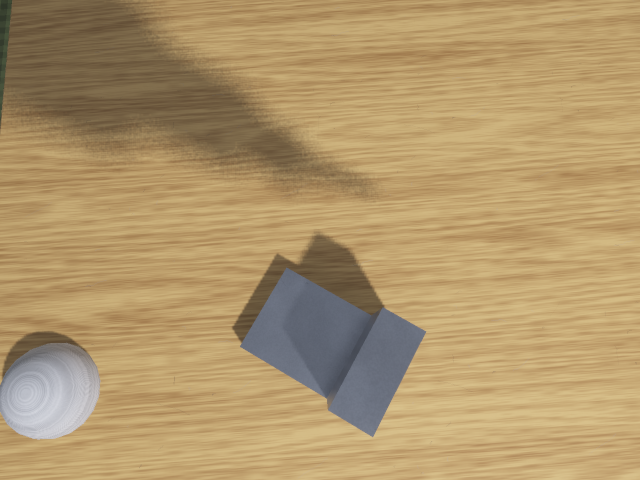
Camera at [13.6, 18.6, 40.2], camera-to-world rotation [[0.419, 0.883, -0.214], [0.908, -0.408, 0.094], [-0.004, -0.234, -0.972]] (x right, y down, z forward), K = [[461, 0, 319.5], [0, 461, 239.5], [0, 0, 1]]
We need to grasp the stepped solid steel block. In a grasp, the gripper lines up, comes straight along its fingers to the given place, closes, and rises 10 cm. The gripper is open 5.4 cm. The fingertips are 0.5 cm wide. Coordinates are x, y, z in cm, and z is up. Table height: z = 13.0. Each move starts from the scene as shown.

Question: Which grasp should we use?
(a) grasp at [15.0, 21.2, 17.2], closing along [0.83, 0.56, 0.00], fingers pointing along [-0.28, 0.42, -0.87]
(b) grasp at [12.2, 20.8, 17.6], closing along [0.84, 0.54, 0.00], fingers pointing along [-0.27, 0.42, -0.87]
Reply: (a)

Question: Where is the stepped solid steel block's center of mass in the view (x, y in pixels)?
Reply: [346, 353]

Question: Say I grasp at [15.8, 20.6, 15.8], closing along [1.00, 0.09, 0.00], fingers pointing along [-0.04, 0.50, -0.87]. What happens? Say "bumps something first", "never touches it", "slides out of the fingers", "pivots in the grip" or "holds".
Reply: pivots in the grip

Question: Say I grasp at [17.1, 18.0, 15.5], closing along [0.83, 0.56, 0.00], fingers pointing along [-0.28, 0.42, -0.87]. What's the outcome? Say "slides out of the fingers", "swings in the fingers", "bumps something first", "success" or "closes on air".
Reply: closes on air

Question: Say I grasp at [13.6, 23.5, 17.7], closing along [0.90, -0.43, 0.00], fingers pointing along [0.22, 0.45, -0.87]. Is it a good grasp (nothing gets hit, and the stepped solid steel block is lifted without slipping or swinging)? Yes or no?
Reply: No

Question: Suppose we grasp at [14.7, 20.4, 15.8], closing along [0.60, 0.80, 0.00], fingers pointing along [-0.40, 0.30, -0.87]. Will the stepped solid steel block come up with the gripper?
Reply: Yes

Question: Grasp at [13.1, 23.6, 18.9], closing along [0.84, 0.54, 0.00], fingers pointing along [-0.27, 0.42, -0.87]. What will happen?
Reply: The fingers miss it, and close on air.
